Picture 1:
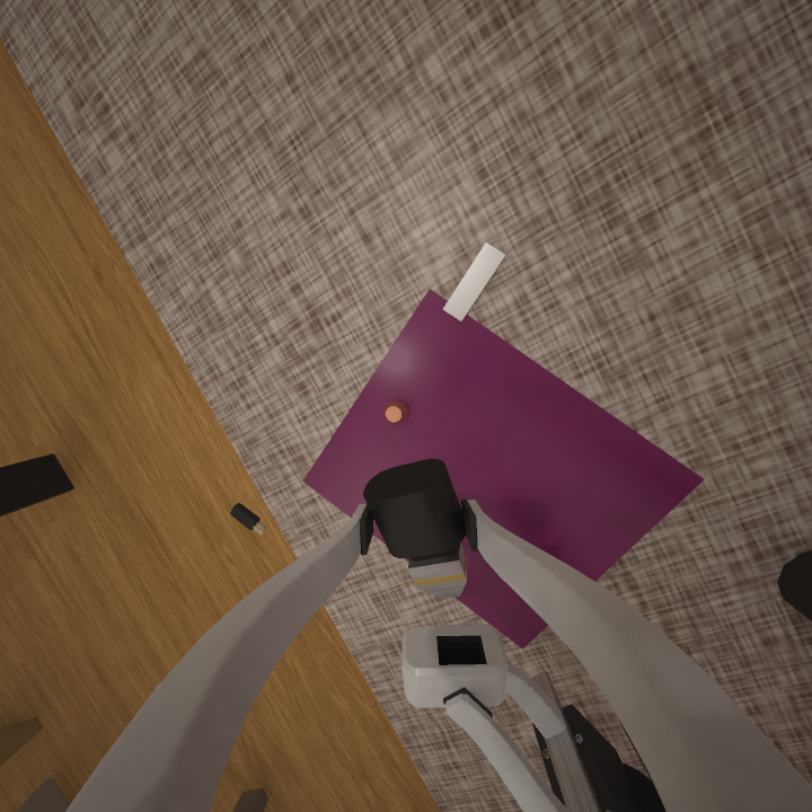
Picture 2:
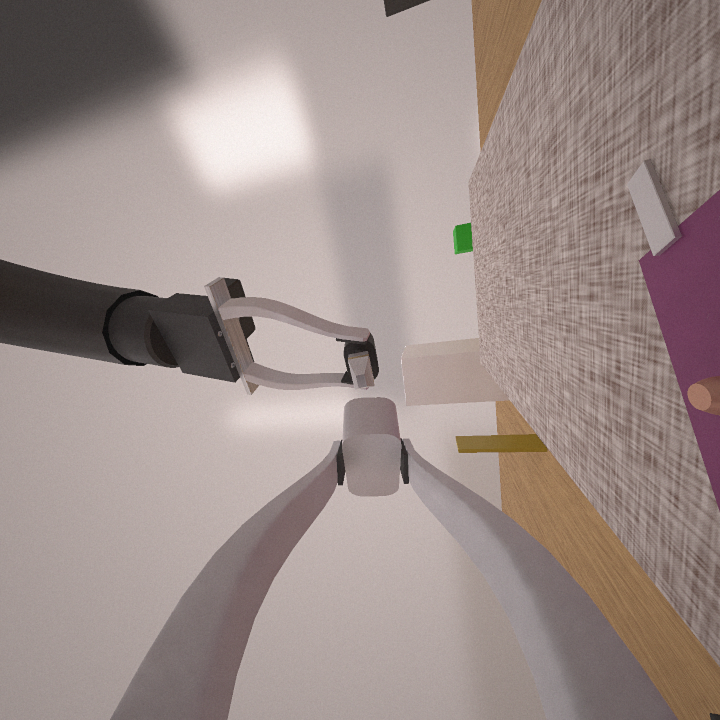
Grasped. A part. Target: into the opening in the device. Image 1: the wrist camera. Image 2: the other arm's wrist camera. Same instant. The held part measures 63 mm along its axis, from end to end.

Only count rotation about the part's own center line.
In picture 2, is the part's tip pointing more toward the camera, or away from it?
toward

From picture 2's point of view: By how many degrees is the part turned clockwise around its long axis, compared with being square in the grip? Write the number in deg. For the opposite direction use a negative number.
-9
